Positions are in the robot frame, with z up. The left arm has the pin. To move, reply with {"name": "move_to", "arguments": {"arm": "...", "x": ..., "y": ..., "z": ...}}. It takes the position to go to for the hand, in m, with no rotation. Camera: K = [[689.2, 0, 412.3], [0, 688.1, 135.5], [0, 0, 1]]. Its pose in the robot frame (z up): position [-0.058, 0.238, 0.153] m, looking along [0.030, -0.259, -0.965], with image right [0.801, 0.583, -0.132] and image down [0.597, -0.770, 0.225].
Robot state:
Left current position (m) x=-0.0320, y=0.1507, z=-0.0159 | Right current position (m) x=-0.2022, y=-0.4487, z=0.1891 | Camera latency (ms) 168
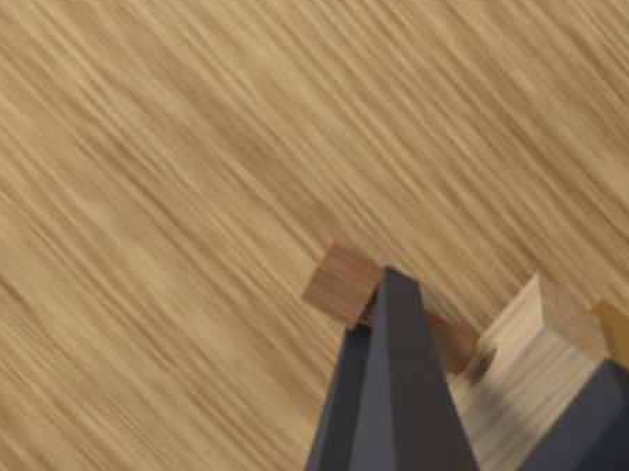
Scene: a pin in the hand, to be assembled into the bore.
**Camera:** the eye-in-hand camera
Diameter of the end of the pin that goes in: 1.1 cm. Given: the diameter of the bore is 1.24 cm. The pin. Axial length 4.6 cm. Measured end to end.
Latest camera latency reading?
168 ms

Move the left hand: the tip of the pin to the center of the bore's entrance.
{"name": "move_to", "arguments": {"arm": "left", "x": -0.0280, "y": 0.1504, "z": -0.0170}}

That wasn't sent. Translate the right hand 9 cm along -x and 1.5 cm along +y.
{"name": "move_to", "arguments": {"arm": "right", "x": -0.2922, "y": -0.4337, "z": 0.1891}}
